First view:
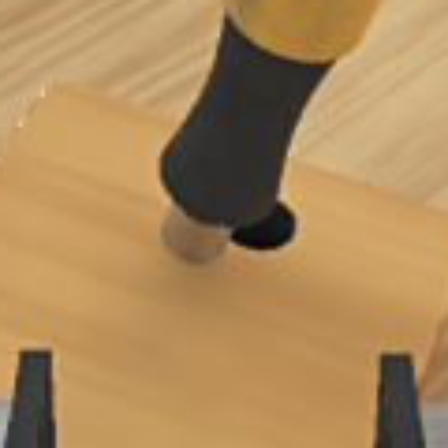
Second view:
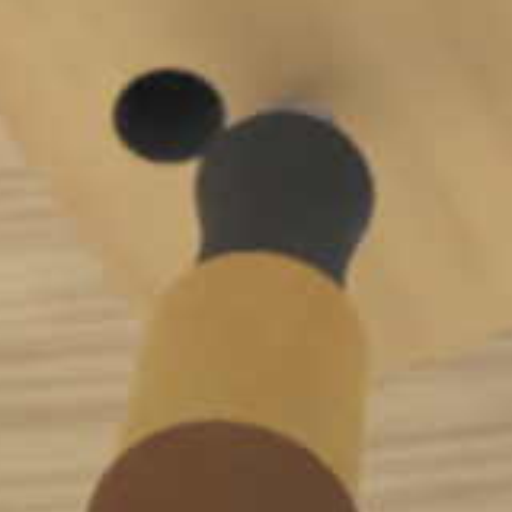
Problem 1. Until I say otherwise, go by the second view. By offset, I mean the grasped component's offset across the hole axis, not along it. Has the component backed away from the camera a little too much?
Yes
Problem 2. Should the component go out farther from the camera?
No
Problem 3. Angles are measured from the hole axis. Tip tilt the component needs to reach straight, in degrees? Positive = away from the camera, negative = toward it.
-10°
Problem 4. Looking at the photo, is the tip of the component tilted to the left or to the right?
To the right.
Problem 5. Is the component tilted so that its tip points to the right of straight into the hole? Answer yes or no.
yes
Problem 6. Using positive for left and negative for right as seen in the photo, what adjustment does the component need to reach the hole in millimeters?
+9.4 mm
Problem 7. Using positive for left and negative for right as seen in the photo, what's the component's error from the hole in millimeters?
-9.4 mm
